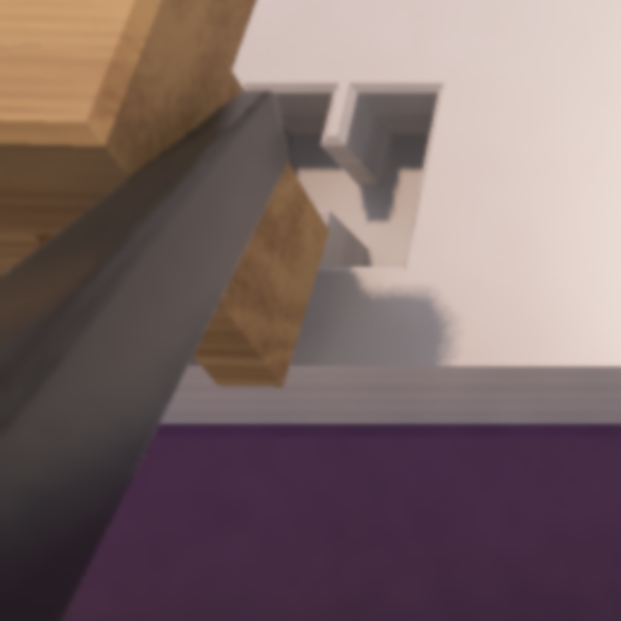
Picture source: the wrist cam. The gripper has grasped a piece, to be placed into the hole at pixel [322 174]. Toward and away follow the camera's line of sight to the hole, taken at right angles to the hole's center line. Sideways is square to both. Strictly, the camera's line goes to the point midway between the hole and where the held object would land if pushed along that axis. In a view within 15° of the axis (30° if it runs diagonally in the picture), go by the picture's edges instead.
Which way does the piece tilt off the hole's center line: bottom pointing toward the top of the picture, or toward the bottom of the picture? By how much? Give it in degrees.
down, 8.0°
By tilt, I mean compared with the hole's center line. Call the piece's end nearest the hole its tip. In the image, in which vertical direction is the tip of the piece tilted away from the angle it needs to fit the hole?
Down
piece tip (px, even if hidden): (220, 308)
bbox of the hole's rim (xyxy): [204, 89, 435, 263]
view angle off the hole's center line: 34.3°
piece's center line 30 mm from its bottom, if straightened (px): (12, 146)
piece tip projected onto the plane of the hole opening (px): (227, 314)
